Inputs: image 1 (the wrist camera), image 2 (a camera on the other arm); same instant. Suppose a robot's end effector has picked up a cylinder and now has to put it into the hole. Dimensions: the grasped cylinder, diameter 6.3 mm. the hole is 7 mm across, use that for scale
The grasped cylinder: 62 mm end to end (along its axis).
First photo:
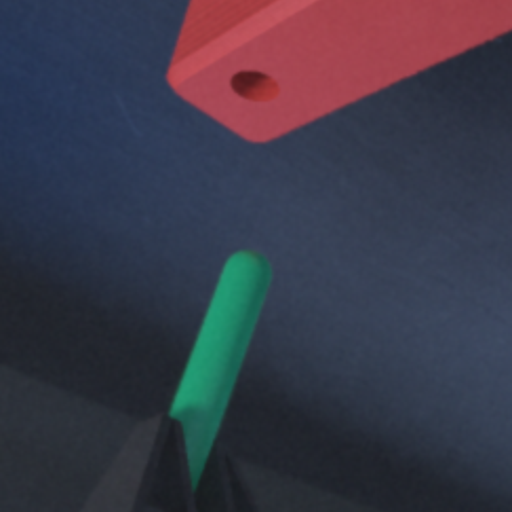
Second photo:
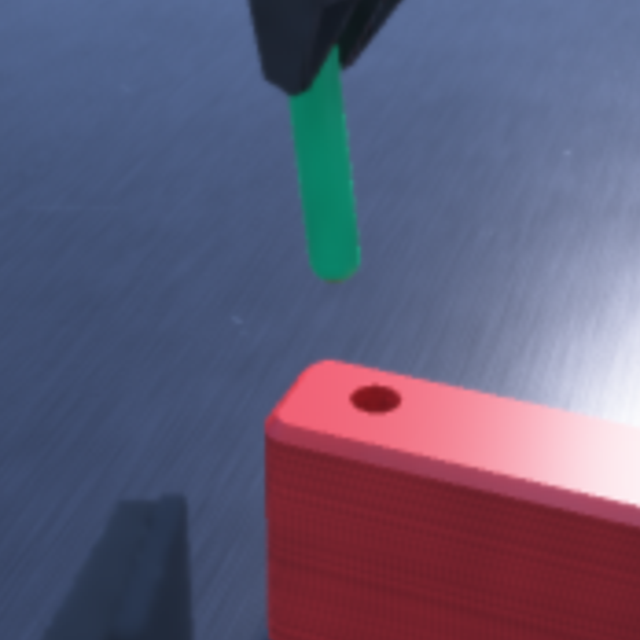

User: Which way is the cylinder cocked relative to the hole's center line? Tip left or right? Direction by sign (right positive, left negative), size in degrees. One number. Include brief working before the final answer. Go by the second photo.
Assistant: Tip at (337, 280)
20 mm back along its center line: (318, 122)
If it were straight, that would be at (339, 127)
The difference has a component of 21.7 px left
At about 8.69 px/mm, that's 21.7 / 8.69 = 2.5 mm
Its back end leans asin(2.5 / 20) = 7° that way, so its tip points right
=> 7
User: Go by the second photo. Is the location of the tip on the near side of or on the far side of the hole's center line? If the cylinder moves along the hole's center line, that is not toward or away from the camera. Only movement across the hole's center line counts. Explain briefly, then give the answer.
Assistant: The second photo: tip at (337, 280), hole at (375, 399)
The first photo: tip at (255, 253), hole at (254, 86)
Let g be the gap along the axis, d the offset away from the second photo's camera, and s the offset to the right in the second photo
s ≈ -5.2 mm
In the second photo it looks 14.3 mm out along the axis: 0.84 g + 0.55 d + 0.01 s = 14.3
In the first photo it looks 5.3 mm across the axis (right is positive): -0.97 d + 0.23 s = 5.3
Solving: g = 21.5 mm, d = -6.7 mm
=> near side
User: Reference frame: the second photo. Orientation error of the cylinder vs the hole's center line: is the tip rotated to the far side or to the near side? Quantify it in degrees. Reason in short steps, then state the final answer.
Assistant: If it were straight, the cylinder would be seen about 61° from end-on
It's seen about 67° from end-on
Its back end leans 67 - 61 = 6° to the far side, so its tip points to the near side
=> near side, 6°
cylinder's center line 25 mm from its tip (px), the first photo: (190, 430)
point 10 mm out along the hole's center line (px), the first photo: (240, 145)
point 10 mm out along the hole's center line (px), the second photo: (377, 334)
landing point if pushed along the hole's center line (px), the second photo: (335, 426)
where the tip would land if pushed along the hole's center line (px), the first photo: (284, 122)
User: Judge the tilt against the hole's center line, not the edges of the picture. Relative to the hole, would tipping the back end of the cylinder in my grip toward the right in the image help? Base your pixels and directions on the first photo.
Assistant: Yes
